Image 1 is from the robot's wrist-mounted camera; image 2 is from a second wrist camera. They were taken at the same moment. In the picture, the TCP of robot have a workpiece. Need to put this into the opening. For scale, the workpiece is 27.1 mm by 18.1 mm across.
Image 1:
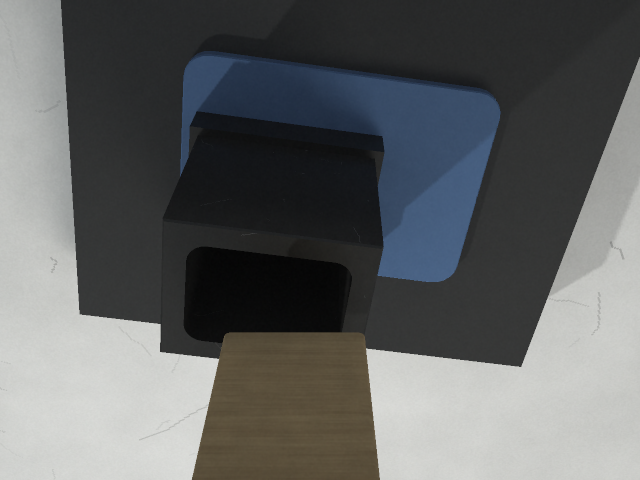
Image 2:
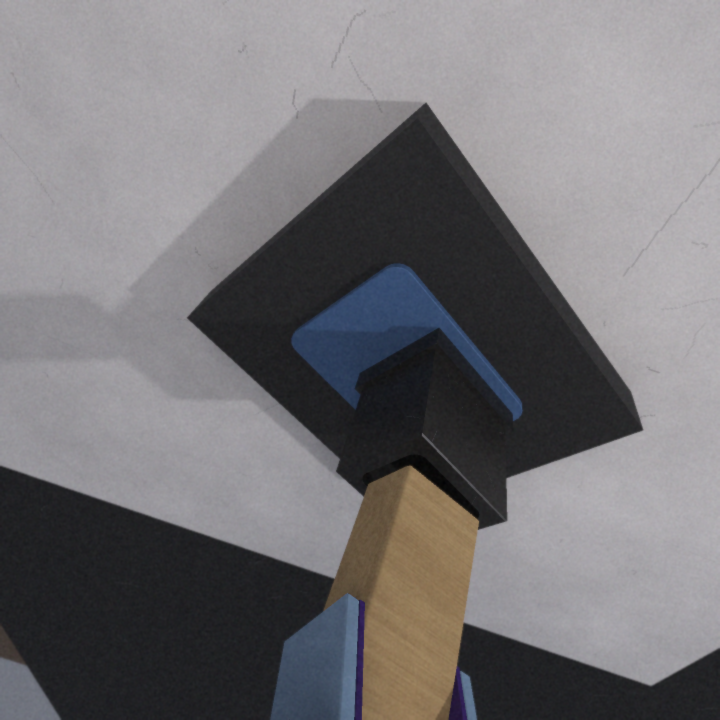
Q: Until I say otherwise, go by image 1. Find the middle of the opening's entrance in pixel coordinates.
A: (265, 303)

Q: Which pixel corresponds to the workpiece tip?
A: (295, 369)

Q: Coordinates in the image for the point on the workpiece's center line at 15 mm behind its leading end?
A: (292, 419)

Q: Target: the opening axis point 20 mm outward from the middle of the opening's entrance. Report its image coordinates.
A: (255, 370)

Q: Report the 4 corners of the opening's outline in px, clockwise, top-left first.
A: (186, 244), (354, 265), (337, 356), (182, 338)

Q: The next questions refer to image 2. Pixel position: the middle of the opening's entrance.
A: (420, 497)

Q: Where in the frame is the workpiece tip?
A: (423, 501)

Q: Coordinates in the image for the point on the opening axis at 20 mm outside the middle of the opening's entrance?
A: (412, 555)

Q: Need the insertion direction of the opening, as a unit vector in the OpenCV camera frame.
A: [0.21, -0.59, 0.78]

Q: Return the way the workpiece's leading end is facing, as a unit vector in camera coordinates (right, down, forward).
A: [0.30, -0.64, 0.71]

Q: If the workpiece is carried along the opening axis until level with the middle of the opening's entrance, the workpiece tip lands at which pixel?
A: (426, 474)

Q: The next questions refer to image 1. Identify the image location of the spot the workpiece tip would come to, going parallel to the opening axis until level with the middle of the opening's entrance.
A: (297, 337)

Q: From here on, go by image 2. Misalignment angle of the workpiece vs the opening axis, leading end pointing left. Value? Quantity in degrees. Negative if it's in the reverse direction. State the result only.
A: -5

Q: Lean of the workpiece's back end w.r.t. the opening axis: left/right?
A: Left

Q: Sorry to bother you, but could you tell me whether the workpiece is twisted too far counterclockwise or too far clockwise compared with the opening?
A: Counterclockwise

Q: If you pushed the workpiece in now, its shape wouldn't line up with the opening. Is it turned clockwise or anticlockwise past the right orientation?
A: It's turned anticlockwise past it.

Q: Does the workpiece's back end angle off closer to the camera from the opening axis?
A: No

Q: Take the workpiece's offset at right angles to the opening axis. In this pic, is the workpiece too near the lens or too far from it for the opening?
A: Too near

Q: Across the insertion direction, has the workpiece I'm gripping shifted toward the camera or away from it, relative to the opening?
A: It has shifted toward the camera.

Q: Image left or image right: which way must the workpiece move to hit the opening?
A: Image left

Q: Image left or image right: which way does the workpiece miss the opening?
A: Image right

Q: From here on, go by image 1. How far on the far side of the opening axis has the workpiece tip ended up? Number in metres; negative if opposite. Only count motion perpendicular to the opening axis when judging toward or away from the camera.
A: 0.008

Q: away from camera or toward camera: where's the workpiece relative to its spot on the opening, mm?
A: away from camera, 8 mm

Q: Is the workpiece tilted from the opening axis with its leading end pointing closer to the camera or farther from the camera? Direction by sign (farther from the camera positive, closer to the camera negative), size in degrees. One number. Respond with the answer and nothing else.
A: 7

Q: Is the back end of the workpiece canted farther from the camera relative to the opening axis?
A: No
